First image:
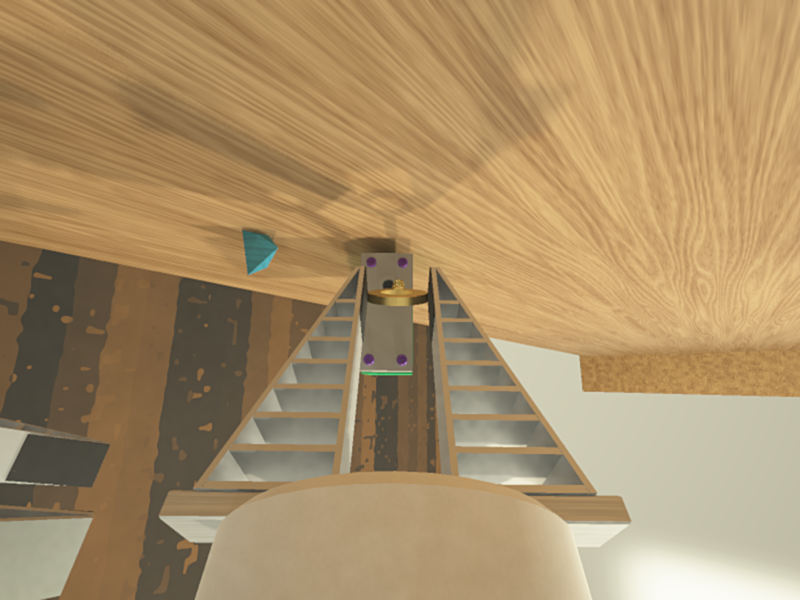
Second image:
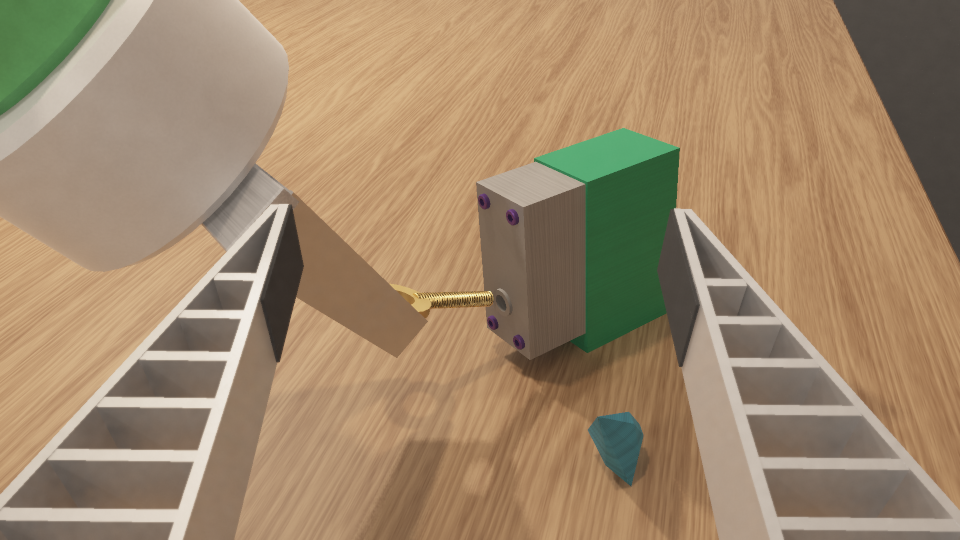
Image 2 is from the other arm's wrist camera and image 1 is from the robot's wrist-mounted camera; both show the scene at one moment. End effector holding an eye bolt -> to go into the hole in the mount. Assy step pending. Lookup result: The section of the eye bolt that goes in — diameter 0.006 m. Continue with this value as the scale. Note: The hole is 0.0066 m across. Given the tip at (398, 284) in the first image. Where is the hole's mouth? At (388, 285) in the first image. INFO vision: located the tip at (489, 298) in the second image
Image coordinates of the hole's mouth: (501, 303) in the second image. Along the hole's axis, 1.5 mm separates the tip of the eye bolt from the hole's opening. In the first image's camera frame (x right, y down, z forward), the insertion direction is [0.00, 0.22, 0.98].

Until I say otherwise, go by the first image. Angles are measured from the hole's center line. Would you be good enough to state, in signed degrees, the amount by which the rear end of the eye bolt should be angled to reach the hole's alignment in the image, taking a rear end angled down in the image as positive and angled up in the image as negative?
-21.1°
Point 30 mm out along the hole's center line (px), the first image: (386, 268)
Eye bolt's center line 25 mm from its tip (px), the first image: (398, 291)
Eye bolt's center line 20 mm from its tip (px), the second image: (446, 300)
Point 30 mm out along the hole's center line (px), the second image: (432, 333)
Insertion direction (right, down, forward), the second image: [0.82, -0.33, 0.46]
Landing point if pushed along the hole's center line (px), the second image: (492, 297)
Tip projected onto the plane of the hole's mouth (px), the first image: (398, 285)

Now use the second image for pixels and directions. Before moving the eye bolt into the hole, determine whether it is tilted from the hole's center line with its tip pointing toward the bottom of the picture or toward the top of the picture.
Down

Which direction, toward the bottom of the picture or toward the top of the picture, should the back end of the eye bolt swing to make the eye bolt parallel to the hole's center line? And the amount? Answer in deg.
16.3° down
